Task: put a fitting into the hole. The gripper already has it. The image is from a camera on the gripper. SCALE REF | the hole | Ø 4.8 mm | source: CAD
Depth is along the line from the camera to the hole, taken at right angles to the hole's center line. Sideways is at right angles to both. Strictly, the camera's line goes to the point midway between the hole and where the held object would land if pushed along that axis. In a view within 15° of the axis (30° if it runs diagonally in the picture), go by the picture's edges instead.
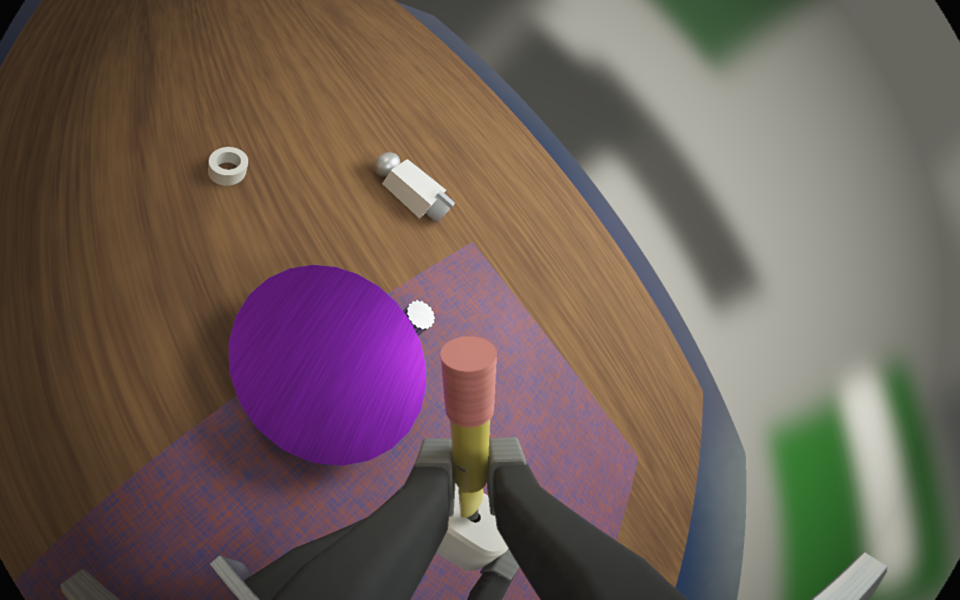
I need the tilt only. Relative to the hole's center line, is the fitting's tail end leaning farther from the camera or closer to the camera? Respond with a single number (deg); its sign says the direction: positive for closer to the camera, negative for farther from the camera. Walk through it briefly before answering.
Leading end at (471, 515)
50 mm back along its center line: (469, 426)
If it were straight, that would be at (543, 430)
The difference has a component of 33.3 px closer to the camera
At about 2.99 px/mm, that's 33.3 / 2.99 = 11.1 mm
Its tail end leans asin(11.1 / 50) = 13° that way, so its leading end points farther from the camera
Answer: 13

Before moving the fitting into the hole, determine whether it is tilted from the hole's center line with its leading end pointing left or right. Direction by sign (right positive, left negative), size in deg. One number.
16

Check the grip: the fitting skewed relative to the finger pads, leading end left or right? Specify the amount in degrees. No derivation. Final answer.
0 deg

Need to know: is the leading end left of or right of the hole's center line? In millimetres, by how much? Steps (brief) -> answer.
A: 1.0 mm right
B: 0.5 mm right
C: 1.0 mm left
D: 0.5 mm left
Leading end at (471, 515), hole at (474, 516)
Gap along the axis ≈ 1.1 mm
Pushed straight in, it lands at (470, 516)
Its miss has a component of 3.0 px left
Scale that way ≈ 2.88 px/mm
Offset = 3.0 / 2.88 = 1.0 mm
Answer: C
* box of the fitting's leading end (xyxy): [465, 509, 478, 520]
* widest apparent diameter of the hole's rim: 14 px
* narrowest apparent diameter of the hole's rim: 11 px
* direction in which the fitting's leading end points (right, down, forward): [-0.01, 0.87, 0.50]
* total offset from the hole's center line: 1.3 mm
